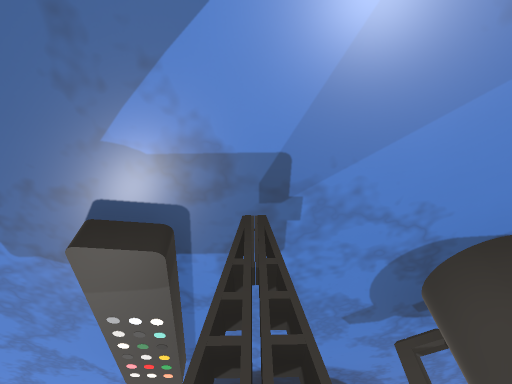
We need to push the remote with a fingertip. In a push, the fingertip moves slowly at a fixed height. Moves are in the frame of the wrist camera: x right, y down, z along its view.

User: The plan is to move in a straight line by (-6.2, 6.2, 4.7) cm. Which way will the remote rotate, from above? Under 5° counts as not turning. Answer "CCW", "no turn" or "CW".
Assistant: CCW

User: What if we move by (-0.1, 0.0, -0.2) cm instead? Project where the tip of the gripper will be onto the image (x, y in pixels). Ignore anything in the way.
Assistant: (252, 225)

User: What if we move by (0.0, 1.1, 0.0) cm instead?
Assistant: (254, 251)

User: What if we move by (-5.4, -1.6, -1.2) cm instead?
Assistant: (114, 186)

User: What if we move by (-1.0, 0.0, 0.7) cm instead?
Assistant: (233, 222)
